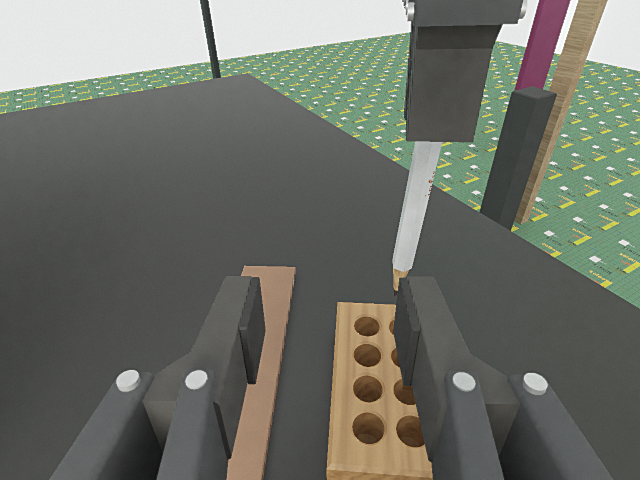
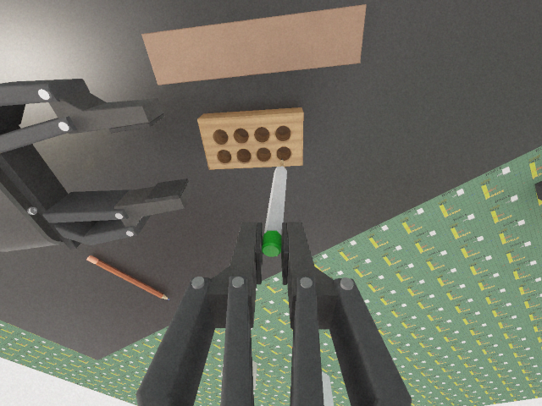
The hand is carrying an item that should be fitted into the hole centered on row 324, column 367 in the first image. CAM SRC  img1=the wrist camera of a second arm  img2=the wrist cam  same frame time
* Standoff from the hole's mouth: 26.7 mm

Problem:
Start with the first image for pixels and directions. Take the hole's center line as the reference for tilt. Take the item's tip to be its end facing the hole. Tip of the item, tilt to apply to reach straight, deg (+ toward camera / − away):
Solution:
3.2°

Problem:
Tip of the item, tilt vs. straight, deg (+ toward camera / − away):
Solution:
-3.2°
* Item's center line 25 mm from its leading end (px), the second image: (280, 172)
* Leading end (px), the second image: (282, 158)
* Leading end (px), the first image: (395, 295)
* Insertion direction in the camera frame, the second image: [0.05, -0.55, 0.83]
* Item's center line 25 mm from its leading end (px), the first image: (402, 262)

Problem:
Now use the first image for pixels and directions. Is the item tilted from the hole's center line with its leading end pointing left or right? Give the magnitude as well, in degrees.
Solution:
2.8° left

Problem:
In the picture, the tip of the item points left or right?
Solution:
left

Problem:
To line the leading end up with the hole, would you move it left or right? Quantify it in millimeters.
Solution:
13.8 mm left

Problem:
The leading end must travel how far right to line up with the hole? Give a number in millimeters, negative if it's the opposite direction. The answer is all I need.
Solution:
-13.8
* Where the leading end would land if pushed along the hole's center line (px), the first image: (390, 328)
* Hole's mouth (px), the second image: (283, 134)
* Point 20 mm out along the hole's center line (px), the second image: (283, 141)
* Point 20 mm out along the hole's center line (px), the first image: (368, 301)
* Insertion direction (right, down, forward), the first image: [0.02, 0.79, 0.61]
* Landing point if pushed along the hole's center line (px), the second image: (282, 147)

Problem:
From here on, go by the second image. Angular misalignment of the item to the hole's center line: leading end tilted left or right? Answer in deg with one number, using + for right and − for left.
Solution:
3.4
